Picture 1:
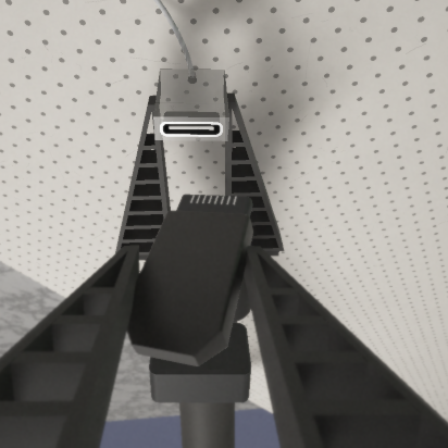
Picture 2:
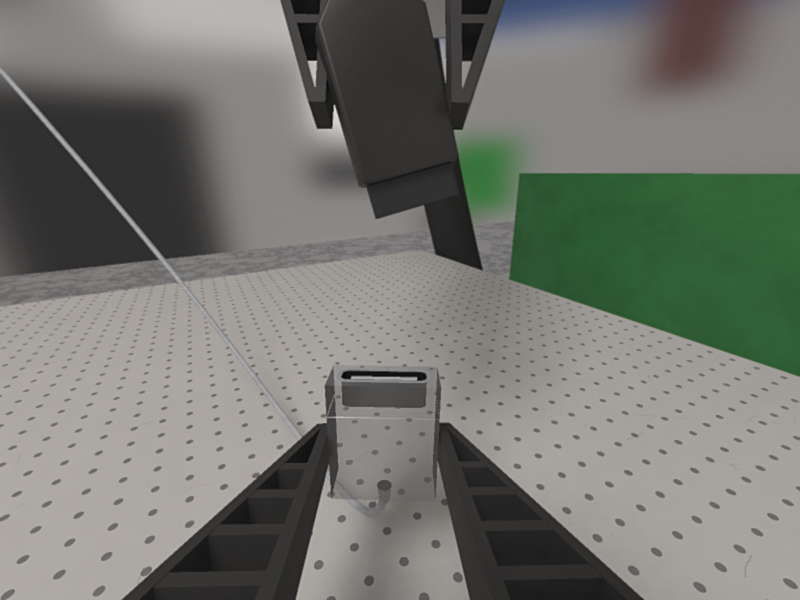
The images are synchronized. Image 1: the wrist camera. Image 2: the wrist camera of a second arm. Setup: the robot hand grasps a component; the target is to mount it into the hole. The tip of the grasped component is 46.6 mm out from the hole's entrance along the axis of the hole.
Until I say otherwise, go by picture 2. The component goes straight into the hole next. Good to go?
Not yet. Swing the component's tail end 16° right, pivoting on its leading end. Twist it 15° clockwise, as seen from its tail end. Shift the component 9 mm left and 8 mm toward the camera. Then guide it straight in.

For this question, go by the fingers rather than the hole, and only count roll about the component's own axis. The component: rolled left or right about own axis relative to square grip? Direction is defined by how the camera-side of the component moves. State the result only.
Right
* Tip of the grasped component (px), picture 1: (216, 200)
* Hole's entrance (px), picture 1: (191, 129)
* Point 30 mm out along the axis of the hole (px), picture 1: (190, 180)
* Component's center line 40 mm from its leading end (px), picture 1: (177, 315)
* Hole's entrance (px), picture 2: (384, 375)
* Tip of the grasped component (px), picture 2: (417, 206)
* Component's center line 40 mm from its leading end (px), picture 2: (374, 40)
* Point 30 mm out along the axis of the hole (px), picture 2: (383, 273)
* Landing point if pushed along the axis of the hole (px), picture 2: (413, 363)
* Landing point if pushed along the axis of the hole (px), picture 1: (212, 113)

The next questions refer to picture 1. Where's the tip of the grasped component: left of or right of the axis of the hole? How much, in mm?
Right, 9 mm

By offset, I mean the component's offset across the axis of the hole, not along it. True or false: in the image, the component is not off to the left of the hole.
True
